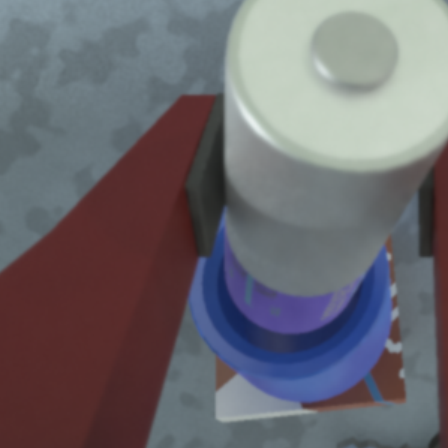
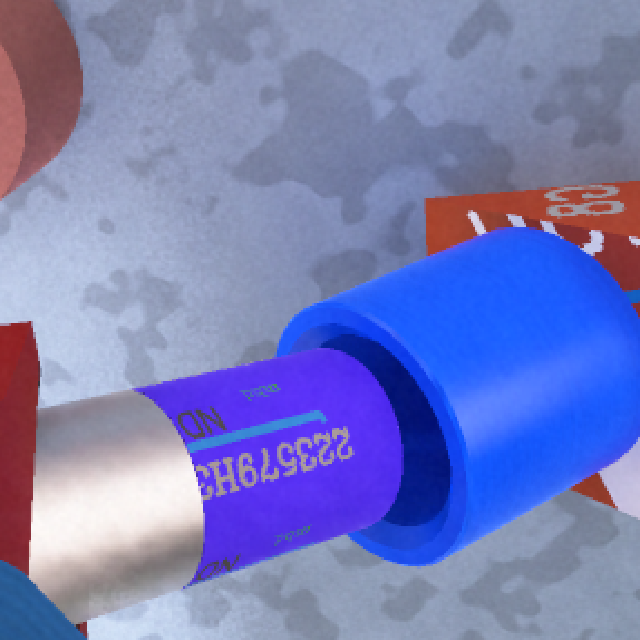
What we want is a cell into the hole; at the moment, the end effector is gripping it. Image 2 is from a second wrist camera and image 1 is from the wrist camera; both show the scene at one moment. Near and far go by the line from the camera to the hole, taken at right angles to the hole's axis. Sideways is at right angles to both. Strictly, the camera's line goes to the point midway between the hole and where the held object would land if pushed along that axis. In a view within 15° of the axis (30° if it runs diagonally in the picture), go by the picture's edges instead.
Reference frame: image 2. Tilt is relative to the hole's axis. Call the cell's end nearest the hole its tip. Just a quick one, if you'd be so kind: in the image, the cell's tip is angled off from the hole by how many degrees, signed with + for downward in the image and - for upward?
+8°
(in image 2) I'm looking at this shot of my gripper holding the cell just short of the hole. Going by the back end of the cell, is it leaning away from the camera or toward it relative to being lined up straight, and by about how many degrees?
Toward the camera, 8°
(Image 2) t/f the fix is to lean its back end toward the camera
false
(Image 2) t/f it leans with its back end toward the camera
true
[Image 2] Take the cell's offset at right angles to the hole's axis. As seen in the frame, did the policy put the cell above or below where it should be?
Above
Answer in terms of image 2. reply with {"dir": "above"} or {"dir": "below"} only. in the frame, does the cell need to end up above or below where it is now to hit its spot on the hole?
{"dir": "below"}
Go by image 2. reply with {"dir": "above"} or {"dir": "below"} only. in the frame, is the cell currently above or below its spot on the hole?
{"dir": "above"}
